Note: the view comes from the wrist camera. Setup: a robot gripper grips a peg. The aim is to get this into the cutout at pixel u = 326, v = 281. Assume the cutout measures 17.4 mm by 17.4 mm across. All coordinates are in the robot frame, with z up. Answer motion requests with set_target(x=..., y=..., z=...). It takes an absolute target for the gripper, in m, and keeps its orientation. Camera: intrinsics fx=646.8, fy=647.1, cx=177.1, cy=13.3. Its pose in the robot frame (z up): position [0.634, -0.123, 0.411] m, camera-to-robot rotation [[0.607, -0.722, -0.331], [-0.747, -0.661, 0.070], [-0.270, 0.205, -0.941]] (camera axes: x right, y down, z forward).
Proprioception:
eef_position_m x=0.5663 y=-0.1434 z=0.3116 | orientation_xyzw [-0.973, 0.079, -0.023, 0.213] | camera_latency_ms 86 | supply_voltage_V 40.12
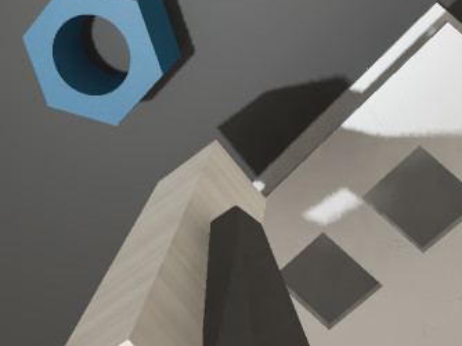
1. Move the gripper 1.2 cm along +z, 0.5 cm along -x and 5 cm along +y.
set_target(x=0.5613, y=-0.0934, z=0.3236)
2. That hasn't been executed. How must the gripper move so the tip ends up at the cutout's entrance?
set_target(x=0.5649, y=-0.1769, z=0.3048)
